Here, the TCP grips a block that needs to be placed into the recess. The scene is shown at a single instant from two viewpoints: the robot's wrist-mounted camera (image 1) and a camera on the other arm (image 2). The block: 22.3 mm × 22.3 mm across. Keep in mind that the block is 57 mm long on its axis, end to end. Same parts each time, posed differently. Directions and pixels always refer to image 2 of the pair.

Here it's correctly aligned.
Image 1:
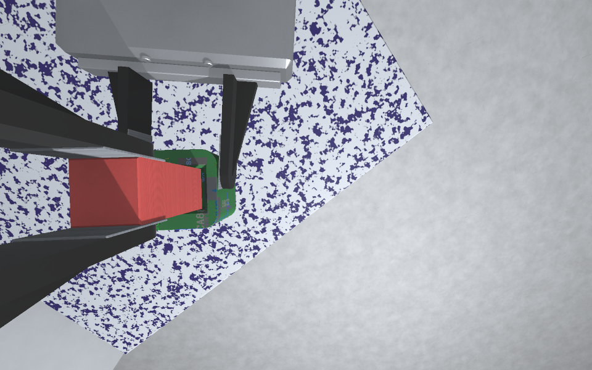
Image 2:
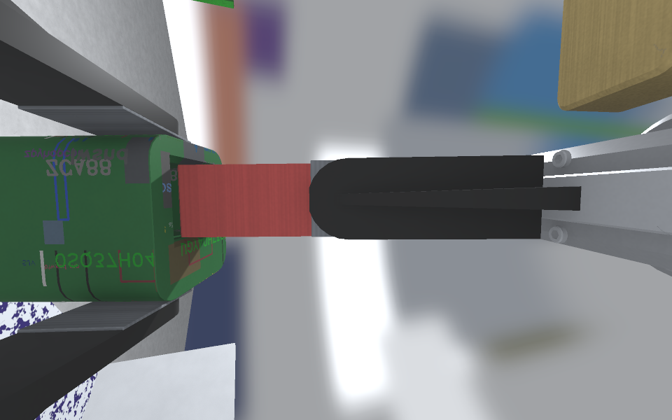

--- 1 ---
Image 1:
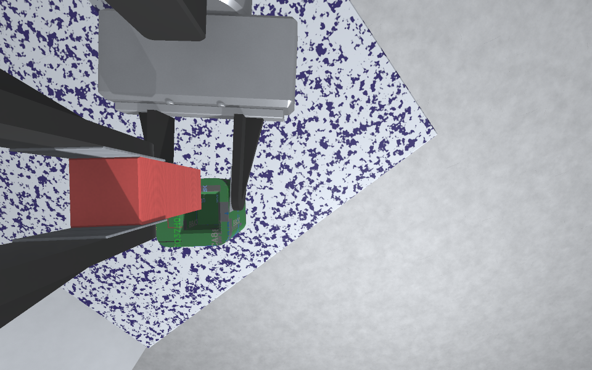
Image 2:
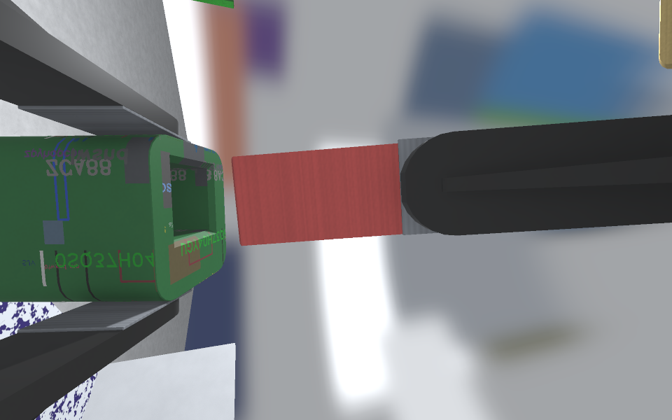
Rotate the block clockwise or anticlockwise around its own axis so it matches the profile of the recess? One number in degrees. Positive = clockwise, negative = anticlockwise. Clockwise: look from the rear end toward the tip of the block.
0.0

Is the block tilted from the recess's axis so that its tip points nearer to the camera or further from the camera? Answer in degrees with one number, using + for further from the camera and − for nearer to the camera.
0.5

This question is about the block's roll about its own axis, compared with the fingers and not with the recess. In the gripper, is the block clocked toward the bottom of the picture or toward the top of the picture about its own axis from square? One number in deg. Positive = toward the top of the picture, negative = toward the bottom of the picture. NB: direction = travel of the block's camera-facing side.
0.0

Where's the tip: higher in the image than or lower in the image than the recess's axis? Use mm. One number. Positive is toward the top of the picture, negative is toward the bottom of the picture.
-0.2
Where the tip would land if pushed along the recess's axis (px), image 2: (168, 201)

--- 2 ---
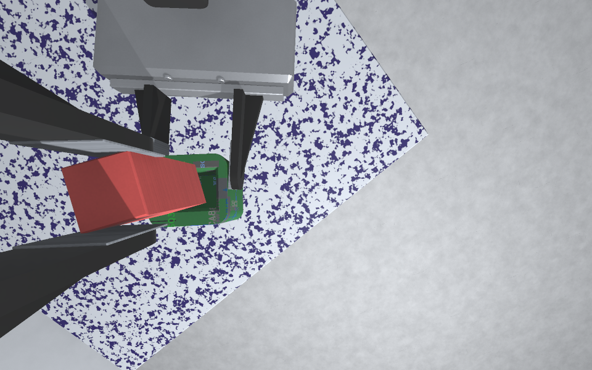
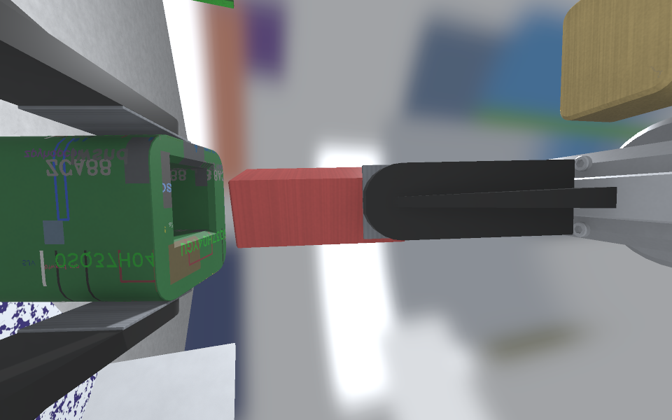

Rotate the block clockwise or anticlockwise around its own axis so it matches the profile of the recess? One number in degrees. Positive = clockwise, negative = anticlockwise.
13.7

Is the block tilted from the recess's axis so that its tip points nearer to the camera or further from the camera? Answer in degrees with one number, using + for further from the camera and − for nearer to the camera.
-5.0

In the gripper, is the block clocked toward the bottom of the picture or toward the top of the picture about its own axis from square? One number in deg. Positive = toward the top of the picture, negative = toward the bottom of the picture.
-14.4

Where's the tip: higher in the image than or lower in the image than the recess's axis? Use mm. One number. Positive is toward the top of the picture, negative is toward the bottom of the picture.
-2.0
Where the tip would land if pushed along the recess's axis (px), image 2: (198, 206)

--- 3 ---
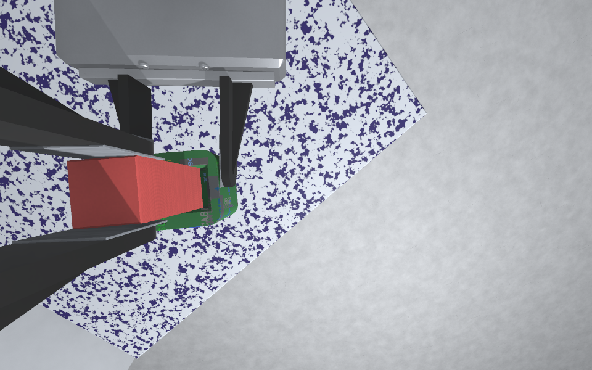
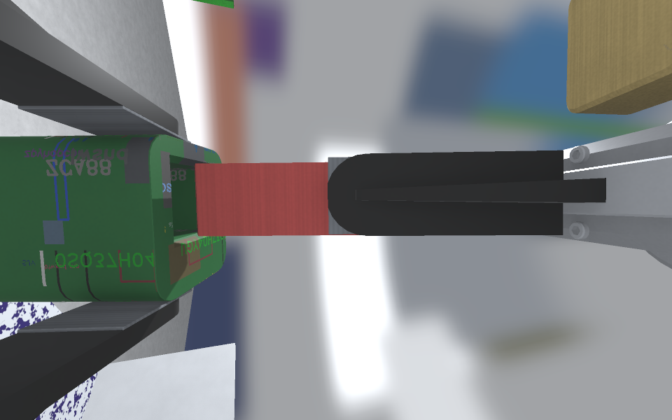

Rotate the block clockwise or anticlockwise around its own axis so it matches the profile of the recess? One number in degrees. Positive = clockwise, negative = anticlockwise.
0.0

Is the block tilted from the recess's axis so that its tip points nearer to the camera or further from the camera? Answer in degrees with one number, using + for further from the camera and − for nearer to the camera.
0.1

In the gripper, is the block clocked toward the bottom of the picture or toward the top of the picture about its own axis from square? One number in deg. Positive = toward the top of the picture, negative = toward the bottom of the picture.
-3.1

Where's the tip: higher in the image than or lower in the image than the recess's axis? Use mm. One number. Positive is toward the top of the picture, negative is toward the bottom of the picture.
0.3
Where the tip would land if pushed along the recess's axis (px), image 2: (196, 199)

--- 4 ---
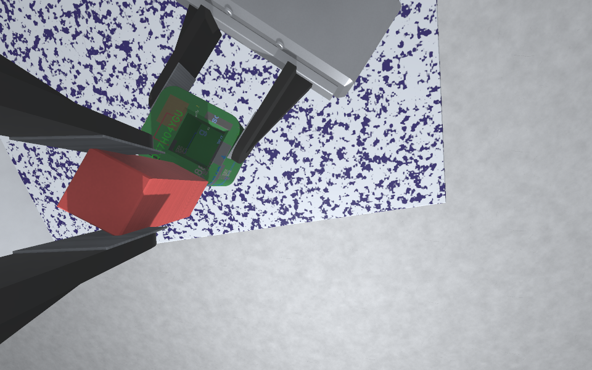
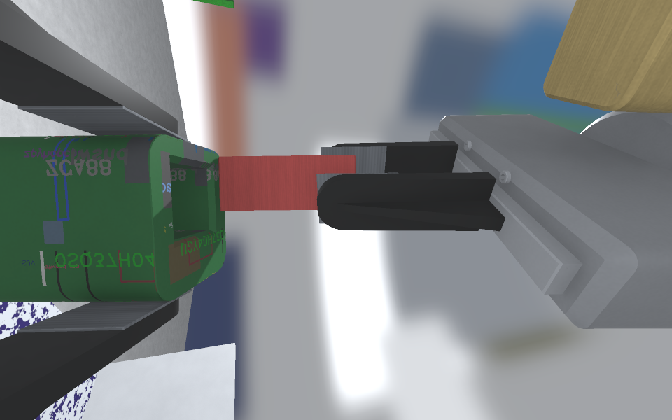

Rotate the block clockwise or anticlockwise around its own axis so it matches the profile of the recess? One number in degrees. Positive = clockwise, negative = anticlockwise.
-1.1

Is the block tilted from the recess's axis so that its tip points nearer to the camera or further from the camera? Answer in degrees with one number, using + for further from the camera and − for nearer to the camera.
0.0

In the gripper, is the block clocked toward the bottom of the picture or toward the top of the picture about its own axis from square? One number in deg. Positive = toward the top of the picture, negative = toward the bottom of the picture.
30.2

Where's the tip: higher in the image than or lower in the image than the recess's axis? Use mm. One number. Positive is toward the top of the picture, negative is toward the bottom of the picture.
5.9
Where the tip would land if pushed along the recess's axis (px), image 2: (229, 184)

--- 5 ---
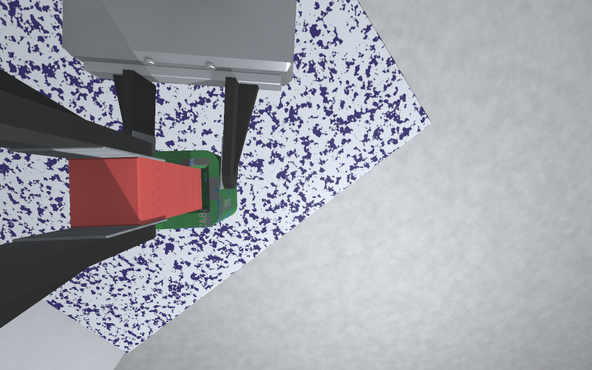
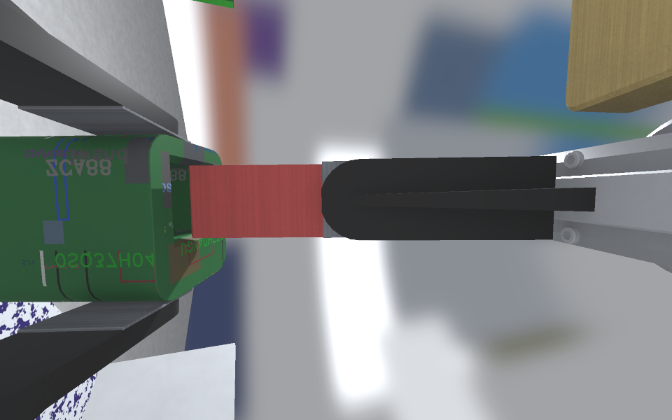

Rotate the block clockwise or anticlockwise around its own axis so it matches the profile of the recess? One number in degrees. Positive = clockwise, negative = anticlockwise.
0.0

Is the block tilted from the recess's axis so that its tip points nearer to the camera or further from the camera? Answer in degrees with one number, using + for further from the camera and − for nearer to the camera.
-0.1

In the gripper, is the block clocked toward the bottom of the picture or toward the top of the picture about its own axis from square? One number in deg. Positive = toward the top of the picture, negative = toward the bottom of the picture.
0.0

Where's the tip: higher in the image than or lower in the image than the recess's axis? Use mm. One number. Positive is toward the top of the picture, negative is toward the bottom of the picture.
-0.3
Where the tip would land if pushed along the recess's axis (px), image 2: (196, 201)
